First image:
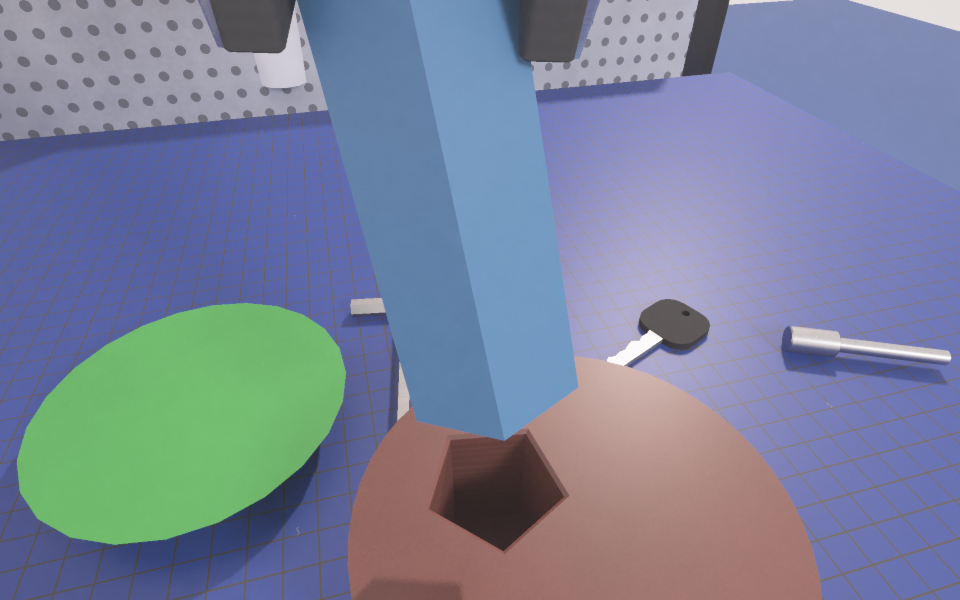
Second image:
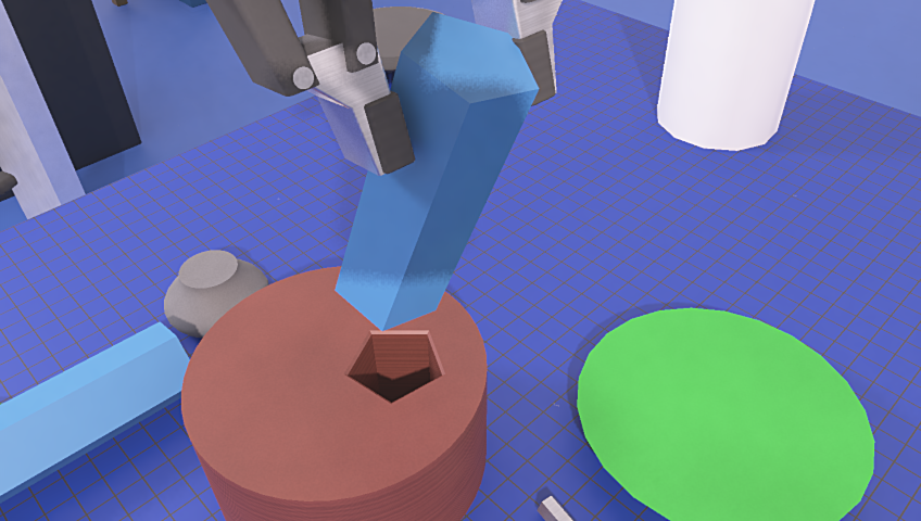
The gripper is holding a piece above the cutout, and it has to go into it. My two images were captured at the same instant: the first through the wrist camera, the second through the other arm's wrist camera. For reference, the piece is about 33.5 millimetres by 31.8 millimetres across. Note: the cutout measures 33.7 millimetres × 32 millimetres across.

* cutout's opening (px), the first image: (494, 481)
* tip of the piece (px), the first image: (494, 390)
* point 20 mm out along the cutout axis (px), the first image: (495, 432)
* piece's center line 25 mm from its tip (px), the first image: (471, 281)
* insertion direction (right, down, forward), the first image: [0.00, 0.77, 0.64]
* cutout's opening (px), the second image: (395, 361)
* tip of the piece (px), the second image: (387, 287)
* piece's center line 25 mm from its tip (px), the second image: (405, 239)
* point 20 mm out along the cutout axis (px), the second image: (391, 322)
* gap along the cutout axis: 35.6 mm
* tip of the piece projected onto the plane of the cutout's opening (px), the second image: (395, 359)
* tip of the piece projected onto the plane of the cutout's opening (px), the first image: (492, 484)
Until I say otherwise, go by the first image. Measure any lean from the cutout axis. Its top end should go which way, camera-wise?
Toward the camera.
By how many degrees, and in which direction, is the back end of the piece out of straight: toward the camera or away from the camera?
16°, away from the camera
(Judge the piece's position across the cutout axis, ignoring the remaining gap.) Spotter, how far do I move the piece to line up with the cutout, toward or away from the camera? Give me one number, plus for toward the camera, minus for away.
-1.1 mm
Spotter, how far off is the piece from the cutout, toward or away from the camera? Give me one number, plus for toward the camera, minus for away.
+1.1 mm
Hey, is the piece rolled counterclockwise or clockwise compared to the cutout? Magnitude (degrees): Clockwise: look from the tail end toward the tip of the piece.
1° counterclockwise
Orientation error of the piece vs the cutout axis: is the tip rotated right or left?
right
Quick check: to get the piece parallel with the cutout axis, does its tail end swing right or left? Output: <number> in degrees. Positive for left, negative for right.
-12
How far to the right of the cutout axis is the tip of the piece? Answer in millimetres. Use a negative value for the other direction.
-0.4
